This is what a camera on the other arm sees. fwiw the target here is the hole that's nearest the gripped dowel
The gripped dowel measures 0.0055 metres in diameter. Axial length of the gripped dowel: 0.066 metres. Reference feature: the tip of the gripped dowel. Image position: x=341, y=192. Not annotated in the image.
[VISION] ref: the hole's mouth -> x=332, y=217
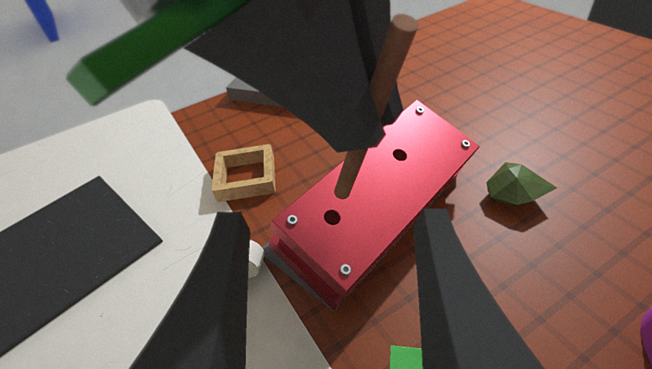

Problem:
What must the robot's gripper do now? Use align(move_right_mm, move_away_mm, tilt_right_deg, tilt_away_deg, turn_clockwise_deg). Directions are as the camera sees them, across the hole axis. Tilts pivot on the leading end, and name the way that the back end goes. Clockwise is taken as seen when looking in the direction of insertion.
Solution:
align(0.0, 0.0, 0, -1, 0)
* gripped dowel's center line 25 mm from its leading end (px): x=358, y=147
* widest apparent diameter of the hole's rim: 16 px
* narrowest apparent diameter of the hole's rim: 14 px
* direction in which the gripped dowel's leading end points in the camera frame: [-0.16, 0.54, 0.83]
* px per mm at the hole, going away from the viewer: 2.3
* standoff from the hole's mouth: 18.6 mm
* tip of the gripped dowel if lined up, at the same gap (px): x=341, y=192
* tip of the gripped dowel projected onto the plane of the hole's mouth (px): x=332, y=217
